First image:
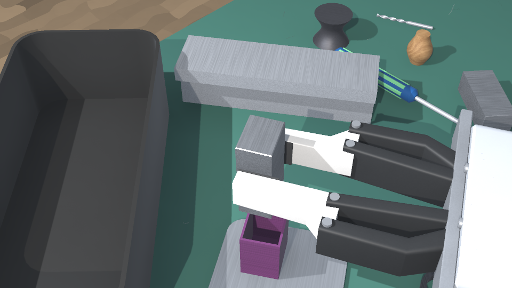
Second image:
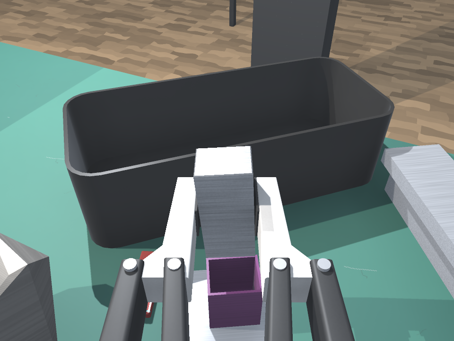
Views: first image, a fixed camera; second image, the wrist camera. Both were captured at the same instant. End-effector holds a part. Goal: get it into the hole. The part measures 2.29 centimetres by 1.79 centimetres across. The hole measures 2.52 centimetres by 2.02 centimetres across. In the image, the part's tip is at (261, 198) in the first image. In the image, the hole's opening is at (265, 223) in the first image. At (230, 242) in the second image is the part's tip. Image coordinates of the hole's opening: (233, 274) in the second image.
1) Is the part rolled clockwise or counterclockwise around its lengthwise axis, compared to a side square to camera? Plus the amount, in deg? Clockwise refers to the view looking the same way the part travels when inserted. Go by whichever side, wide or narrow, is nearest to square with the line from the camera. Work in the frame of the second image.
4 degrees clockwise

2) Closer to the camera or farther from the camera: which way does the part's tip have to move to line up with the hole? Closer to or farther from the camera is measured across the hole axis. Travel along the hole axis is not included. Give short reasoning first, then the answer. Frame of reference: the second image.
The second image: leading end at (230, 242), hole at (233, 274)
The first image: leading end at (261, 198), hole at (265, 223)
Let g be the gap along the axis, d the offset away from the second image's camera, and s the offset to the right in the second image
s ≈ -1.7 mm
In the second image it looks 14.7 mm out along the axis: 0.57 g + 0.82 d + 0.01 s = 14.7
In the first image it looks -2.1 mm across the axis (right is positive): -0.95 d + 0.3 s = -2.1
Solving: g = 23.4 mm, d = 1.7 mm
So: closer

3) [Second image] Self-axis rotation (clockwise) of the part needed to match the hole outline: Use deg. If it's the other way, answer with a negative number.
-5

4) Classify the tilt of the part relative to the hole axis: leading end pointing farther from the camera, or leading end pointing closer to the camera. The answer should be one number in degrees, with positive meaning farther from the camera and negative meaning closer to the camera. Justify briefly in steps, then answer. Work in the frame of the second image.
If it were straight, the part would be seen about 39° from end-on
It's seen about 39° from end-on
Its back end leans 39 - 39 = 0°
So: 0

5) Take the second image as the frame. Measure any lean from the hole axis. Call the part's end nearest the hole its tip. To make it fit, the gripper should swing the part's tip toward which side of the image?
Left

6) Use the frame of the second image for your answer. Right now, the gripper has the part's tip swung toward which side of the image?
Right
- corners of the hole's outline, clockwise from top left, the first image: (252, 203), (286, 209), (278, 244), (242, 238)
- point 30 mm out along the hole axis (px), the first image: (265, 189)
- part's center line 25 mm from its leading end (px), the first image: (261, 169)
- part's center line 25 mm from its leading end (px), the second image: (227, 206)
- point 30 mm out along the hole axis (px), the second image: (234, 236)
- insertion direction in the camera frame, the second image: [0.00, 0.76, 0.65]
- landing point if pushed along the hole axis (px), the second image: (230, 271)
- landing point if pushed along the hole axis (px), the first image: (261, 225)

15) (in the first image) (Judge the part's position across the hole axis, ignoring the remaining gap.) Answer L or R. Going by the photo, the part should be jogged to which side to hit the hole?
R

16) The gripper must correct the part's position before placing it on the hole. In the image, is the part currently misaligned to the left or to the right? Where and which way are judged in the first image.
To the left
